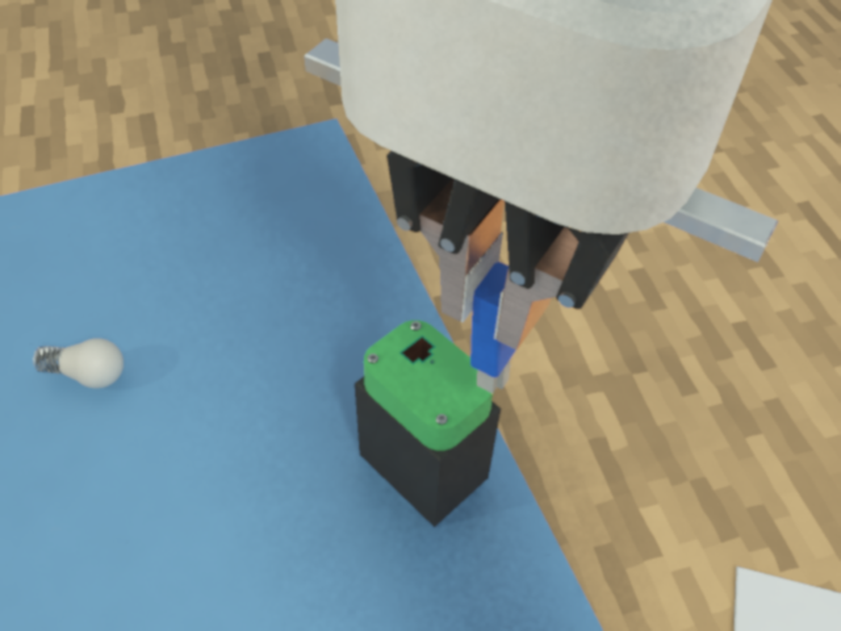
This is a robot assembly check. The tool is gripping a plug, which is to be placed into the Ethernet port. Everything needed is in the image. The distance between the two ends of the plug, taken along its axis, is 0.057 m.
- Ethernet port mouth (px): [417, 349]
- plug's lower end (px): [492, 378]
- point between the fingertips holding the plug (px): [495, 307]
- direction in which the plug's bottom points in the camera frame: [0.03, 0.58, 0.81]
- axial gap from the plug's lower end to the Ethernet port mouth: 23.2 mm
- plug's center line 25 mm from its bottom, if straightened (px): [498, 337]
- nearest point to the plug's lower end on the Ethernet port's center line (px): [418, 314]
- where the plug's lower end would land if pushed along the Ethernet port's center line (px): [487, 411]
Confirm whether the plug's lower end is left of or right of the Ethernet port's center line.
right
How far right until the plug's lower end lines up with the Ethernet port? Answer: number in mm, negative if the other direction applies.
-30.0
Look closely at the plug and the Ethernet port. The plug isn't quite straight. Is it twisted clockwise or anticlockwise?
anticlockwise
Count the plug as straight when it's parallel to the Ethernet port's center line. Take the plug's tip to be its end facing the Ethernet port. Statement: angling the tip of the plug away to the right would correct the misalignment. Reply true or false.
false
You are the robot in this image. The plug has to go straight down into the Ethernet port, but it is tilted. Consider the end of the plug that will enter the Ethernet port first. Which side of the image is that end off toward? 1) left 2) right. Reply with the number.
2
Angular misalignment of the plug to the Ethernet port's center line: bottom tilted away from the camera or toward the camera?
away
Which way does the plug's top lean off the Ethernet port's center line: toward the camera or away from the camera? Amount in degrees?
3° toward
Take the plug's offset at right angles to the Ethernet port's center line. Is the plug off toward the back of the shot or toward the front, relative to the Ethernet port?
Toward the front
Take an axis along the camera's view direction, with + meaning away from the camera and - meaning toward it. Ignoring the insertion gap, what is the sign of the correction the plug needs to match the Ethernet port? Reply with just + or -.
+
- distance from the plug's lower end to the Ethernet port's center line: 40.1 mm
